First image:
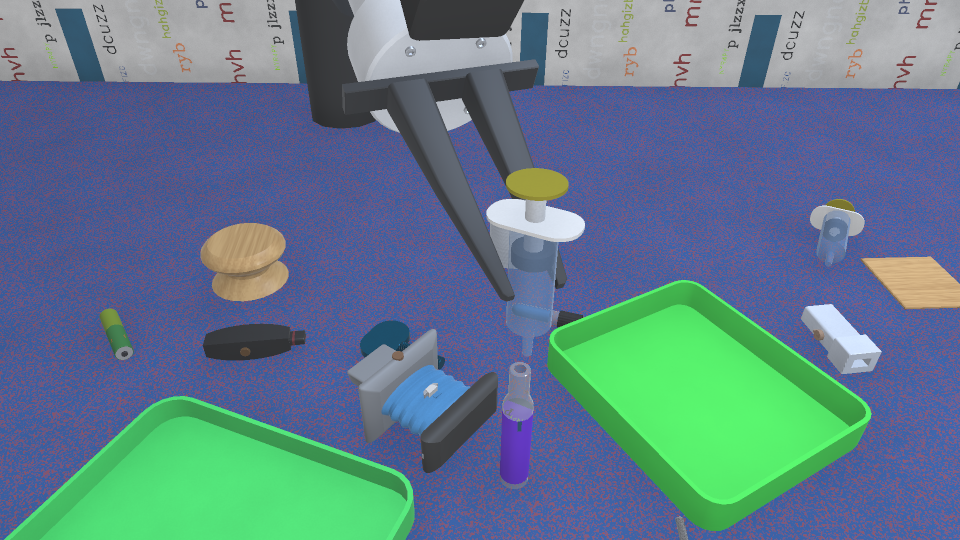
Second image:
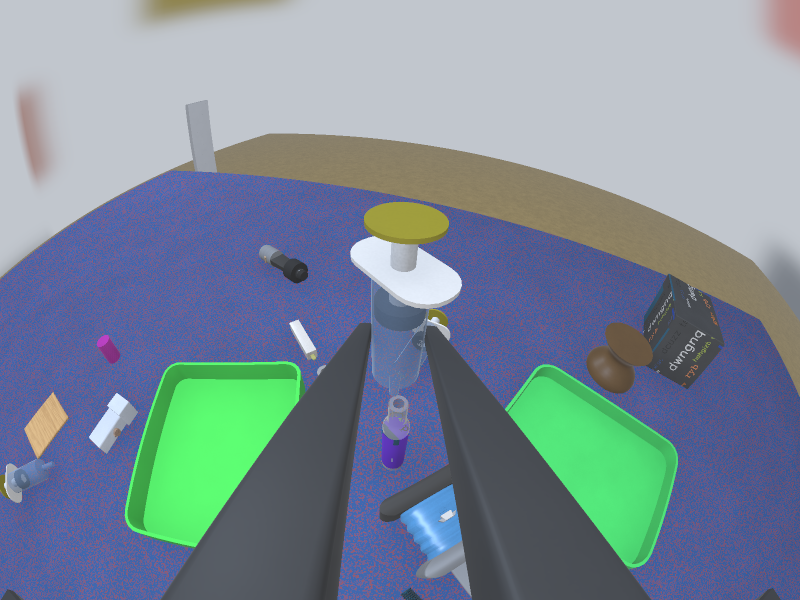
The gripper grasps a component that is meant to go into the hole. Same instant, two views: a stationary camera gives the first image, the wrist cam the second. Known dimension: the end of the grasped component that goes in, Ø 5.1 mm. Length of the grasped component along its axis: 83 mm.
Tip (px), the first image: (526, 353)
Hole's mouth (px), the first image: (520, 368)
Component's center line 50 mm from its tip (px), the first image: (532, 257)
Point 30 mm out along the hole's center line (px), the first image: (523, 316)
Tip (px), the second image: (393, 392)
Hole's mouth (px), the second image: (398, 403)
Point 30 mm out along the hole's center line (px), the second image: (402, 363)
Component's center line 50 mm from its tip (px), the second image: (399, 310)
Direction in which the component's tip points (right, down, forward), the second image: [-0.05, 0.76, 0.65]
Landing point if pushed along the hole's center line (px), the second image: (393, 402)
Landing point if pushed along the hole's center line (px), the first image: (525, 367)
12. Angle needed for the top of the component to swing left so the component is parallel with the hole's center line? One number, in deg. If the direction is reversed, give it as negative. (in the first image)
0
